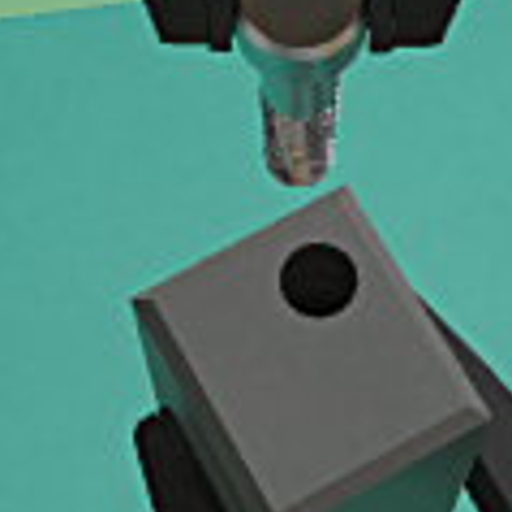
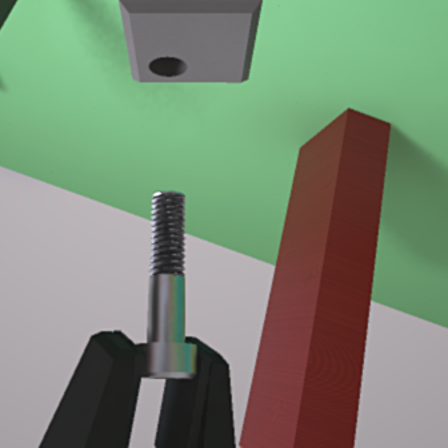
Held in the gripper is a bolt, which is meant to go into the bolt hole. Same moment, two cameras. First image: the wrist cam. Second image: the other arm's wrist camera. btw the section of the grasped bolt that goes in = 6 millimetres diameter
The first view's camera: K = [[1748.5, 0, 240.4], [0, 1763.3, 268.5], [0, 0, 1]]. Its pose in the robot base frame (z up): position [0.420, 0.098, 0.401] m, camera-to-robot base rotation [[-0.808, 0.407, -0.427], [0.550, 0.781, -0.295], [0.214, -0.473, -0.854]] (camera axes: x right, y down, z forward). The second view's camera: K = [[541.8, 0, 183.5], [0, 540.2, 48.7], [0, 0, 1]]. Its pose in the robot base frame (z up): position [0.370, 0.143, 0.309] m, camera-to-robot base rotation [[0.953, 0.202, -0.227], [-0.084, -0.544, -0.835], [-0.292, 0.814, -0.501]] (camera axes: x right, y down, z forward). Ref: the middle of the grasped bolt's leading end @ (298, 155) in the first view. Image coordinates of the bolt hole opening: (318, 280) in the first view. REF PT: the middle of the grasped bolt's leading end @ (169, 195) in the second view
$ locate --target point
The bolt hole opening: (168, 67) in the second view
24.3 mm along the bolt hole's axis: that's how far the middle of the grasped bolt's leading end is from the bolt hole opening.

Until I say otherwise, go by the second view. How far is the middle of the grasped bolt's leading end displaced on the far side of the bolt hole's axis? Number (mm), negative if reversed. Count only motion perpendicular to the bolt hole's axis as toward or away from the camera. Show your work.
The second view: tip at (169, 195), bolt hole at (168, 67)
The first view: tip at (298, 155), bolt hole at (318, 280)
Let g be the gap along the axis, d the offset away from the second view's camera, and s the offset to the right in the second view
s ≈ 0.8 mm
In the second view it looks 22.3 mm out along the axis: 0.86 g + 0.52 d = 22.3
In the first view it looks 10.1 mm out along the axis: 0.33 g + 0.82 d - 0.47 s = 10.1
Solving: g = 24.1 mm, d = 3.1 mm
So: 3.1
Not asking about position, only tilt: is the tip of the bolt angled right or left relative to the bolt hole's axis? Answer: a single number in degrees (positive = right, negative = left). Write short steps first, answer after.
Tip at (169, 195)
20 mm back along its center line: (166, 323)
If it were straight, that would be at (166, 323)
The difference has a component of 0.0 px right
At about 6.53 px/mm, that's 0.0 / 6.53 = 0.0 mm
Its back end leans asin(0.0 / 20) = 0° that way
So: 0
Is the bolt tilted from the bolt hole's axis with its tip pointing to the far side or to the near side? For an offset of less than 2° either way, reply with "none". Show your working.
Tip at (169, 195)
20 mm back along its center line: (166, 323)
If it were straight, that would be at (166, 323)
The difference has a component of 0.0 px to the far side
At about 0.78 px/mm, that's 0.0 / 0.78 = 0.0 mm
Its back end leans asin(0.0 / 20) = 0° that way
So: none
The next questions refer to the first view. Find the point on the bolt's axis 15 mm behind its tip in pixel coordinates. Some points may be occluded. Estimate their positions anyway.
(299, 74)
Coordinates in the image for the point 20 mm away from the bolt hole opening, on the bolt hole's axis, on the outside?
(322, 200)
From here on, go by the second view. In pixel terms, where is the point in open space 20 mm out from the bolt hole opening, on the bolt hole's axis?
(165, 165)
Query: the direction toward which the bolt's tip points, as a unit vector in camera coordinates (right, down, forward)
[0.01, -0.84, 0.55]
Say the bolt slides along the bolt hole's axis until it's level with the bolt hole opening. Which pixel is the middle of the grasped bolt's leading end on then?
(171, 74)
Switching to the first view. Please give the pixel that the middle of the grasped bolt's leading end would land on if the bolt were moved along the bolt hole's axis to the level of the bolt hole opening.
(297, 258)
